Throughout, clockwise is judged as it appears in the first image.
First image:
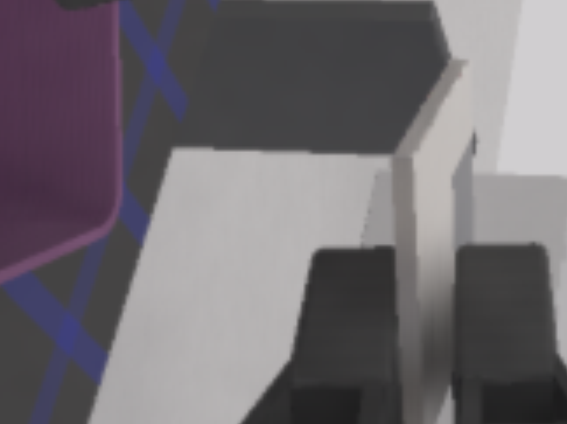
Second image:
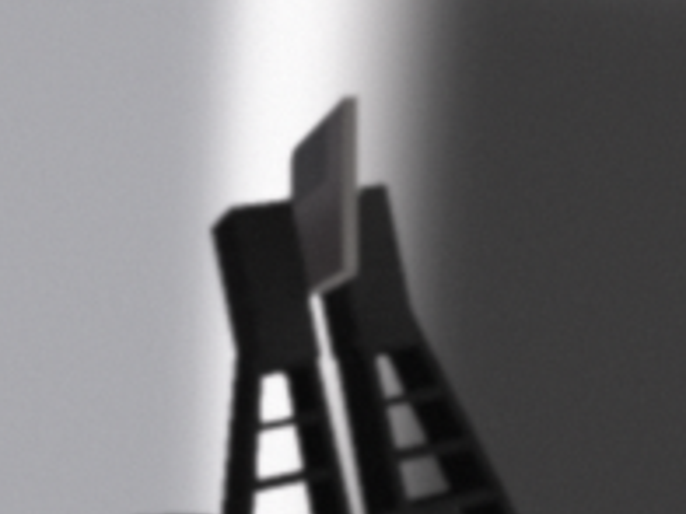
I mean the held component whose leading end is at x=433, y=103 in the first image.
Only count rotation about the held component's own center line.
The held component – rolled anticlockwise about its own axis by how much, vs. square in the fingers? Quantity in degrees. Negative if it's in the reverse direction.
-12

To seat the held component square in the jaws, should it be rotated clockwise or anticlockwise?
anticlockwise
